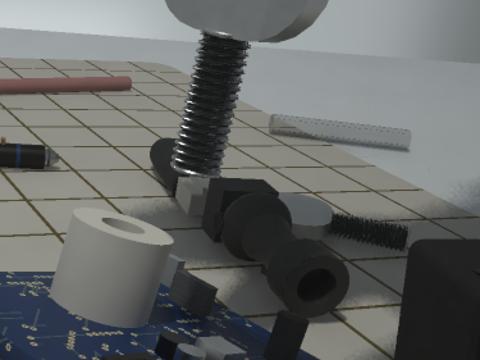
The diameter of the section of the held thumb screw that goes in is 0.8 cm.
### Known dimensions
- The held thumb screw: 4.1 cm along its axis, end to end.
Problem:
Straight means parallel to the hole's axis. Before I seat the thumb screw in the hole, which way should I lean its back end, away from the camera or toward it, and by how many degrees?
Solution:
Away from the camera, by 6 degrees.
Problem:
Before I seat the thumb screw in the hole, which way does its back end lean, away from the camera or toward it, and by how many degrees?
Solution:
Toward the camera, by 6 degrees.
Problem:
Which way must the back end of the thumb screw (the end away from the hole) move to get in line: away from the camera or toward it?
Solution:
Away from the camera
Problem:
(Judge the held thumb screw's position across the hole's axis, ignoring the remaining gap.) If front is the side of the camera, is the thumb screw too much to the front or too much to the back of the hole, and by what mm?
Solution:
Too much to the front, 21.5 mm.
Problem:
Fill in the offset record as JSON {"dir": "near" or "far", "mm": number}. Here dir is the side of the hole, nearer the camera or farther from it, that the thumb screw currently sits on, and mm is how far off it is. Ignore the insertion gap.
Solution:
{"dir": "near", "mm": 21.5}
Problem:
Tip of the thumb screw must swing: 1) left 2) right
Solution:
1
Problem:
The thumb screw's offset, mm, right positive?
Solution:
8.6 mm
